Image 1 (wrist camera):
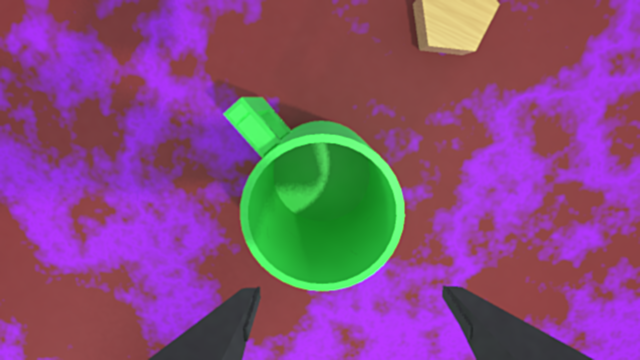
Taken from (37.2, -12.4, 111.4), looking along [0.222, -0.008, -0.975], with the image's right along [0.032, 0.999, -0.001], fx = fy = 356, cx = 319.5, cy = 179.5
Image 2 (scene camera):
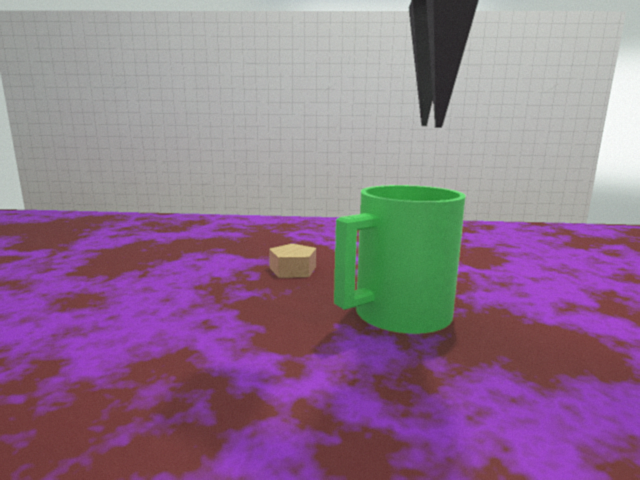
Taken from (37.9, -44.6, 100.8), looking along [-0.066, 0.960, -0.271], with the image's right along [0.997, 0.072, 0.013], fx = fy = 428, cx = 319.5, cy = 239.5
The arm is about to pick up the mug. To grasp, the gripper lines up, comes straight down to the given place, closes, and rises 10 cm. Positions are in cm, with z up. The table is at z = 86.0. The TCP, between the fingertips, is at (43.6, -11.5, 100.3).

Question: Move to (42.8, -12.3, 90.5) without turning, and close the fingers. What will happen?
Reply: A finger hits the mug on the way in.

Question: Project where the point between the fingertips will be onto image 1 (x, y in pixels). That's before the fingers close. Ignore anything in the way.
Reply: (324, 194)

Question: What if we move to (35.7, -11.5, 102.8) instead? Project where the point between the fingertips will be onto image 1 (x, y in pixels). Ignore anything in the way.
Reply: (355, 28)

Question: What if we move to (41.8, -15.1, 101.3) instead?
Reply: (236, 256)
